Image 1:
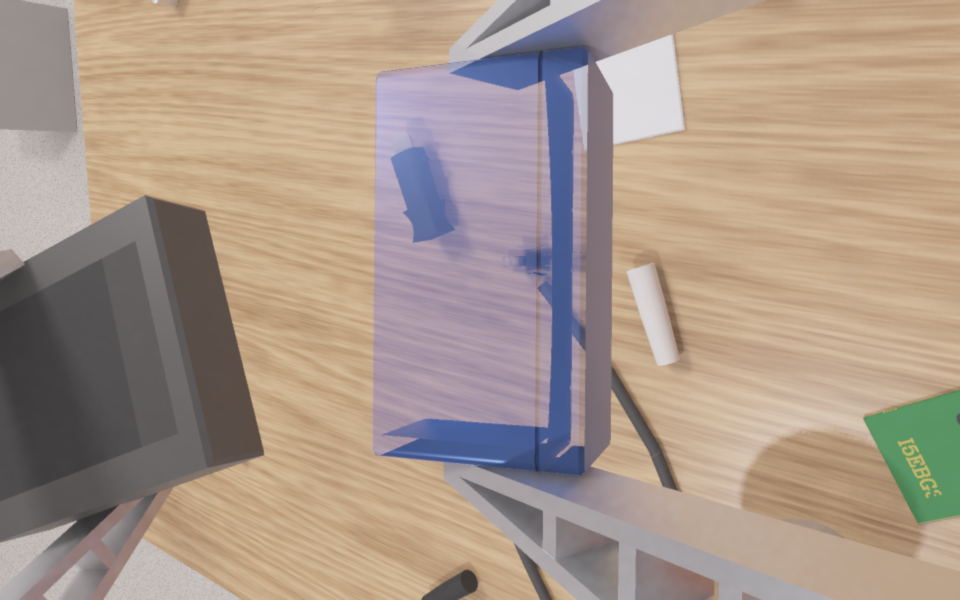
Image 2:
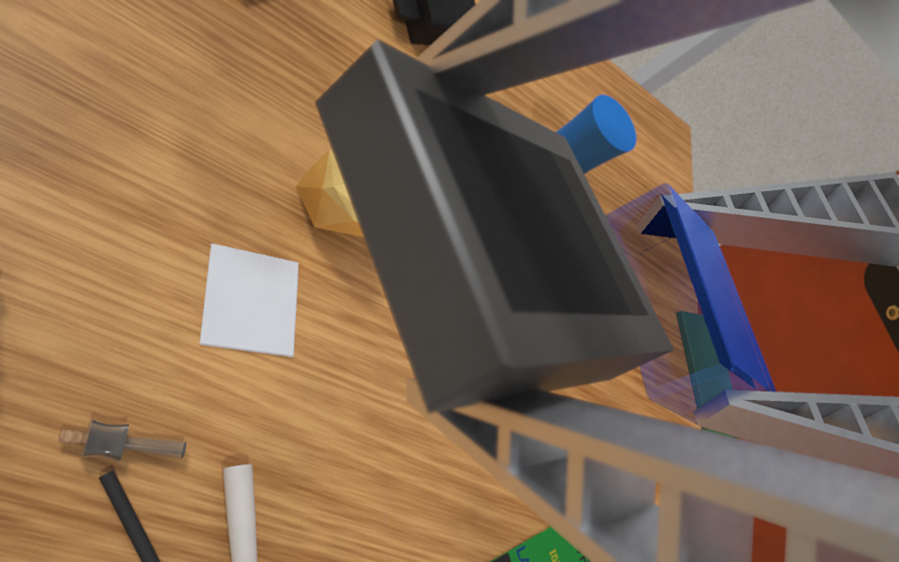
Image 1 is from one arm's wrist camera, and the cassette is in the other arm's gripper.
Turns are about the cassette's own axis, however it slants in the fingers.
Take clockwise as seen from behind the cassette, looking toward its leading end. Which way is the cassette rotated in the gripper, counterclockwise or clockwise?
counterclockwise

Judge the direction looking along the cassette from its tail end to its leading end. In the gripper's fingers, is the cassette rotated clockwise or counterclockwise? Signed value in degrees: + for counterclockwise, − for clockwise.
31
